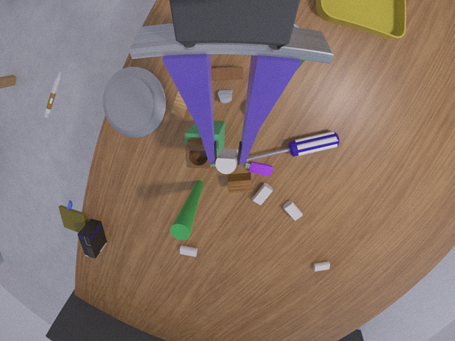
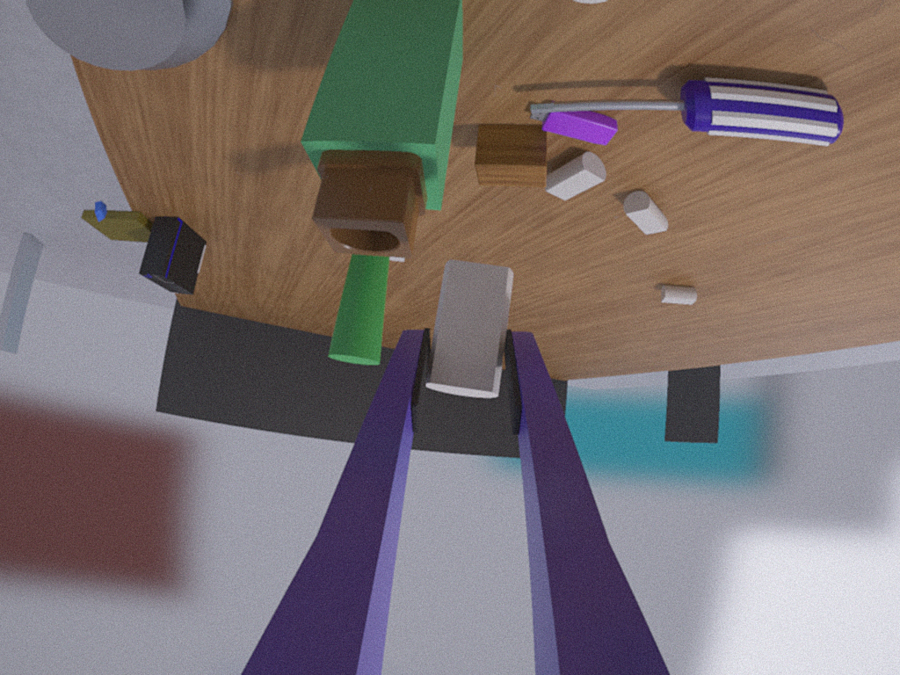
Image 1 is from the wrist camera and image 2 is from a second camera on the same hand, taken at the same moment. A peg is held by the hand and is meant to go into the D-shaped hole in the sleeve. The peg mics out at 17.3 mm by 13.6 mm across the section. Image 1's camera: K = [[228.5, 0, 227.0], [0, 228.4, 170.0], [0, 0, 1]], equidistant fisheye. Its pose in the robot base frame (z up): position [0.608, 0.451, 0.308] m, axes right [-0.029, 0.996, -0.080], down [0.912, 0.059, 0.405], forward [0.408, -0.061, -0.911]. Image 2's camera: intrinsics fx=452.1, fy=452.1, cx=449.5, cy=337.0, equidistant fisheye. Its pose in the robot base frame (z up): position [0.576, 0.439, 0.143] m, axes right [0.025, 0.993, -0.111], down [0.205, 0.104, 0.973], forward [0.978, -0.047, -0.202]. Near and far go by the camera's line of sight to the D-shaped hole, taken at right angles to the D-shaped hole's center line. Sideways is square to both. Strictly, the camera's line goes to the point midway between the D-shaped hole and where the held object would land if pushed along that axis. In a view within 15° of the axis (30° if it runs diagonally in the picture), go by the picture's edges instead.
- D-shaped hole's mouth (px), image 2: (364, 239)
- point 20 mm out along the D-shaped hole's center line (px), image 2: (352, 306)
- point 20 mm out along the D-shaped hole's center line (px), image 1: (193, 164)
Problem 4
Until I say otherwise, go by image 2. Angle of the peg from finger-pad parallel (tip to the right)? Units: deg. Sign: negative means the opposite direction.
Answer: 7
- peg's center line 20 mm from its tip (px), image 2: (467, 348)
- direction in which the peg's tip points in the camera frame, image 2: [0.15, -0.96, 0.24]
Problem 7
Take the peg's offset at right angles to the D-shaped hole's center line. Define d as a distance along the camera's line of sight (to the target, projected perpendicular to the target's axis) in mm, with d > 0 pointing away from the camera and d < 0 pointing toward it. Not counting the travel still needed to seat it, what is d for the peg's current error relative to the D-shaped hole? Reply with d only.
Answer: -13.5
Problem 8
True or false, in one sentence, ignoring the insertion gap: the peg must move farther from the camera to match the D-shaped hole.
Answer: True, it must move farther from the camera.
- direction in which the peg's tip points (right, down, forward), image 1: [0.12, -0.36, 0.92]
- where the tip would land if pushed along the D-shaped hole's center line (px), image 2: (482, 235)
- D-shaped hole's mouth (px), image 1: (197, 156)
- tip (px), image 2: (479, 271)
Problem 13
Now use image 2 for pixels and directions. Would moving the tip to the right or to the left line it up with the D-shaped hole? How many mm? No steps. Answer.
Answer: 31.4 mm left
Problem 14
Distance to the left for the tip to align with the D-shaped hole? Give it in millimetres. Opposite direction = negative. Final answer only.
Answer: 31.4
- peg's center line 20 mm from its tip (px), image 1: (227, 160)
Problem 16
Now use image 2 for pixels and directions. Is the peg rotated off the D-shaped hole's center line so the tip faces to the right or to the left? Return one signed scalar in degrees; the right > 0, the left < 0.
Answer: 3
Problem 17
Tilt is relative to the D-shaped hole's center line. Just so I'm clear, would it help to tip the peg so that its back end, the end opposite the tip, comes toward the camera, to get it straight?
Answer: No
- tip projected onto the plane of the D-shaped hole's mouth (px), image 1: (230, 150)
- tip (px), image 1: (229, 153)
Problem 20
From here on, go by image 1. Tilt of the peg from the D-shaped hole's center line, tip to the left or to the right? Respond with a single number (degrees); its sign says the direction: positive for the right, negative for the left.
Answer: 3
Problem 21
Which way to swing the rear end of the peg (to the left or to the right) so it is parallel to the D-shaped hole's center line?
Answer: right
